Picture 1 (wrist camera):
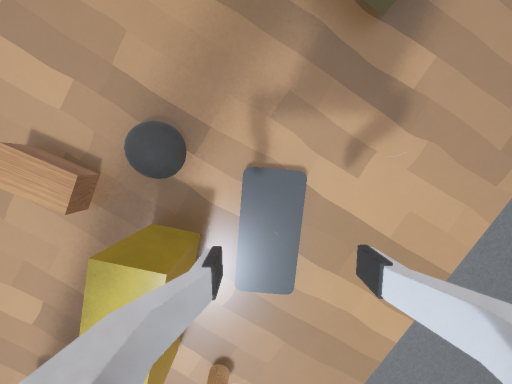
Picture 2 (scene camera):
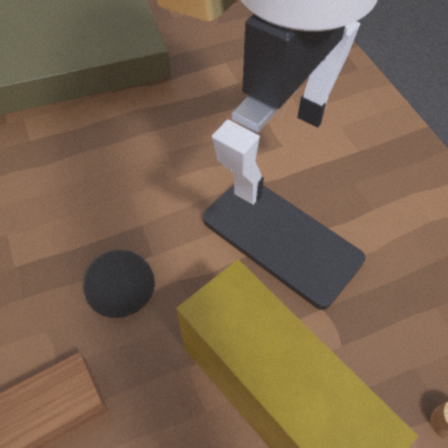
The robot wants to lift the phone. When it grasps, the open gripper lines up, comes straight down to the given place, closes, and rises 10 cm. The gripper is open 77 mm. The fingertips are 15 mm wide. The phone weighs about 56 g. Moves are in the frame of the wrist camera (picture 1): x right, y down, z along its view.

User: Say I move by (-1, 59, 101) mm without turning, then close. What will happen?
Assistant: A finger hits the phone on the way in.

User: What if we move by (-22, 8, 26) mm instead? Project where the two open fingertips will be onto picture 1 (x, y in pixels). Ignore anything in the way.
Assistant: (198, 258) and (306, 257)

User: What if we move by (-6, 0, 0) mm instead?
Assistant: (212, 261) and (346, 259)

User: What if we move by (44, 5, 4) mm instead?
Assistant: (297, 266) and (426, 265)

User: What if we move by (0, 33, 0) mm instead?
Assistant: (222, 317) and (356, 316)
